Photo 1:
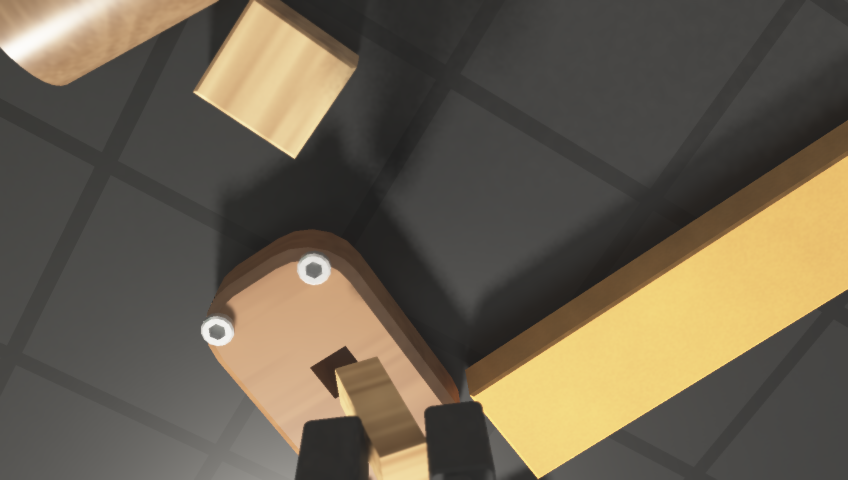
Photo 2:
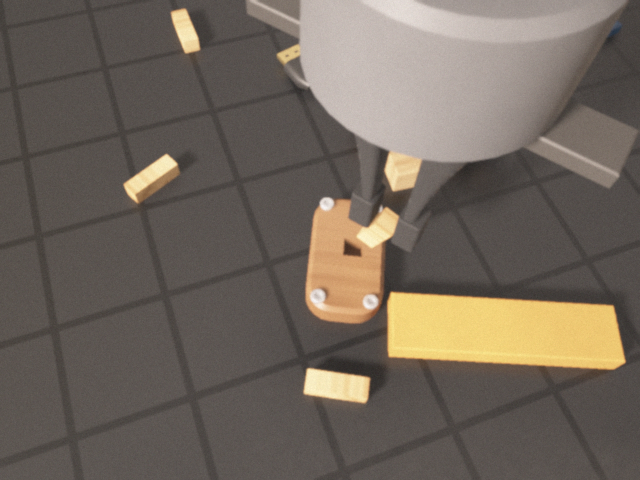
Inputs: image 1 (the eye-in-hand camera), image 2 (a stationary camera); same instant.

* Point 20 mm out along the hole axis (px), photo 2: (357, 225)
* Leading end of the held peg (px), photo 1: (358, 380)
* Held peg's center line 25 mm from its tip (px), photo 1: (406, 468)
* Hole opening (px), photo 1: (340, 372)

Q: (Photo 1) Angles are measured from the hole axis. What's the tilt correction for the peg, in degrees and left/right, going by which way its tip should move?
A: 20° right

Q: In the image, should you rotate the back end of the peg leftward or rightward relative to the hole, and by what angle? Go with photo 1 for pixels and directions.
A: Leftward, 20°
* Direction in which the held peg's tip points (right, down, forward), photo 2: [-0.23, 0.20, 0.95]
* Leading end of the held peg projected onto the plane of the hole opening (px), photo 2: (366, 246)
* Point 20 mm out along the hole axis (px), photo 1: (334, 429)

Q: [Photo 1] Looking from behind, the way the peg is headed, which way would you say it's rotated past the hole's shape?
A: Clockwise.

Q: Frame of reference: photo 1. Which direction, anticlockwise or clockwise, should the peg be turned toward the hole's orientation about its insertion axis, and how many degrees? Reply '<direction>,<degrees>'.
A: anticlockwise,27
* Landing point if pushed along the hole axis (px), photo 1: (360, 352)
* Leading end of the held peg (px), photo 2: (368, 234)
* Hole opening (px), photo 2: (353, 247)
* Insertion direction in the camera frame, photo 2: [-0.05, 0.48, 0.88]
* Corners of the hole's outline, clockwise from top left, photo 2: (344, 238), (363, 240), (362, 257), (342, 255)

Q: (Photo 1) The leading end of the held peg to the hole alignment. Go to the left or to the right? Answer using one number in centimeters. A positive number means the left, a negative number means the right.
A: +0.36

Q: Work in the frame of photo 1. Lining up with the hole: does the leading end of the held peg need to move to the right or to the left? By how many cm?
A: Left, 0.36 cm

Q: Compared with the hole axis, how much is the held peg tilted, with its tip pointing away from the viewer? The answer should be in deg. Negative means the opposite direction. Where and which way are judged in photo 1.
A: -4

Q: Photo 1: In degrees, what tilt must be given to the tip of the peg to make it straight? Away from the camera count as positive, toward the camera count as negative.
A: +4°

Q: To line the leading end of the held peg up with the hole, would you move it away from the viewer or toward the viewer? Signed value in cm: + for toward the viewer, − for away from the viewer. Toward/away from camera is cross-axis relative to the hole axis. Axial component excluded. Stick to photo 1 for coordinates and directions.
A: -0.47

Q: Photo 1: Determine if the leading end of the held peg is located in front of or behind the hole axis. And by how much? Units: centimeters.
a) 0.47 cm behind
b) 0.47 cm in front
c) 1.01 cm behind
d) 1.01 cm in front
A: b
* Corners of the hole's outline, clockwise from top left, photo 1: (309, 367), (345, 345), (370, 377), (335, 399)
